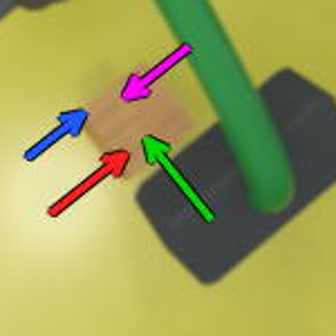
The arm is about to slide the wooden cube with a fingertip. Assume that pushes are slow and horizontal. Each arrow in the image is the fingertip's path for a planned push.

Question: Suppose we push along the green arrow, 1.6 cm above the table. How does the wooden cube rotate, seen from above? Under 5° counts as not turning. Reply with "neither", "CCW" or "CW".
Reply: neither
